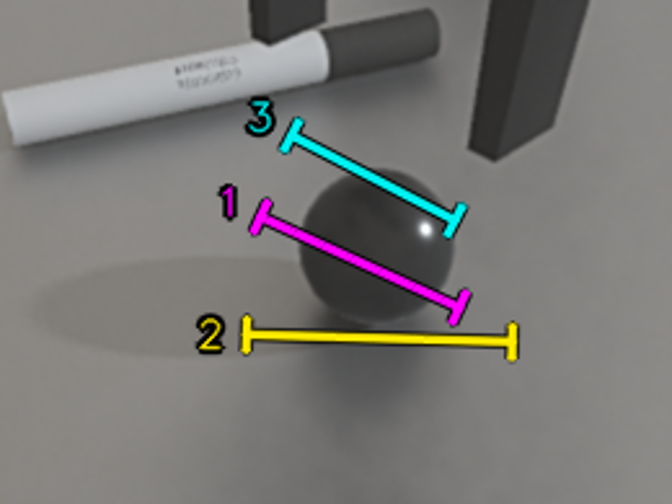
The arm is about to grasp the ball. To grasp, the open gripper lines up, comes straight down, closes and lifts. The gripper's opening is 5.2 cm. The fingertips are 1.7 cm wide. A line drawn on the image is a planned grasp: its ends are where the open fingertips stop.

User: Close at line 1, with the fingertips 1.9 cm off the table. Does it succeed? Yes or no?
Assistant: Yes
